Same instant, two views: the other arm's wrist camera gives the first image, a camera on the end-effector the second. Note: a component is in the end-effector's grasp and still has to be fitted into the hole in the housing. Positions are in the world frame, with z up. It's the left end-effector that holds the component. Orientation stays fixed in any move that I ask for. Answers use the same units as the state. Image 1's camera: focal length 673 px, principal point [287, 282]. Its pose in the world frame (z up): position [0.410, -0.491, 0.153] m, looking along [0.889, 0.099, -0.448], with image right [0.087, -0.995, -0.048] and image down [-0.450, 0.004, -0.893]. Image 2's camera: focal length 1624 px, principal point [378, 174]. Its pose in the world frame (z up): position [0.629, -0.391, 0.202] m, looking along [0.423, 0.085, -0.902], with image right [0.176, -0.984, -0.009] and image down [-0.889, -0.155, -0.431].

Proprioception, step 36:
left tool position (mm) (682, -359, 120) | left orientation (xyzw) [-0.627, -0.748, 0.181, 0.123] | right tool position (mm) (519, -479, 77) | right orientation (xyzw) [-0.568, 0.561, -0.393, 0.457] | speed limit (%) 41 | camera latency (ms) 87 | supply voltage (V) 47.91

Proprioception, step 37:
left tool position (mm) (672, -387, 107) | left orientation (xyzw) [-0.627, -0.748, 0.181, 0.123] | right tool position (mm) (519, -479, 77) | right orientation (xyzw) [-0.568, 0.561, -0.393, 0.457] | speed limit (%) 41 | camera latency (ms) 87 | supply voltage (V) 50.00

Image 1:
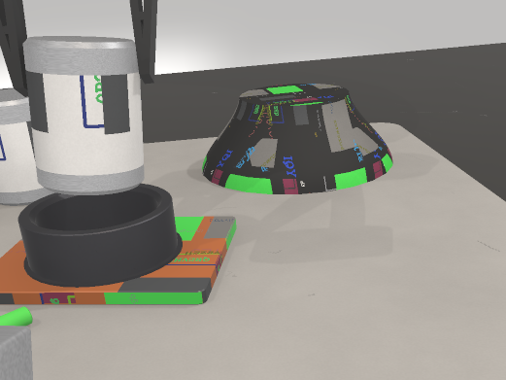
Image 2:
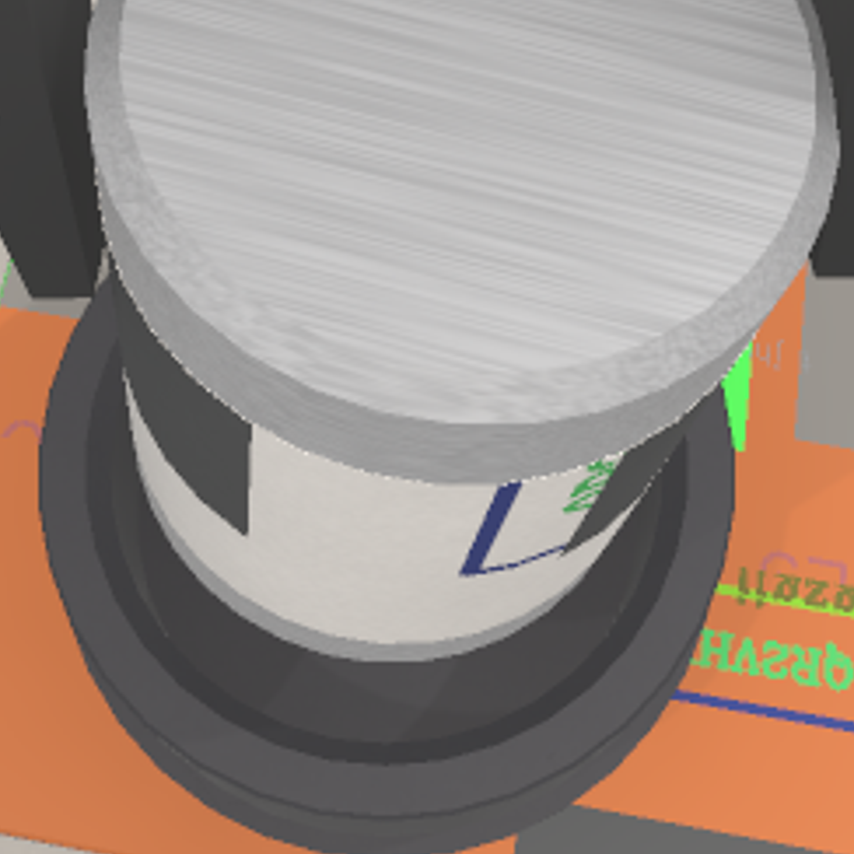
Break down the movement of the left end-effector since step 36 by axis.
(-10, -28, -13)
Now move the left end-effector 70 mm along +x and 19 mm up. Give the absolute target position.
(742, -387, 126)
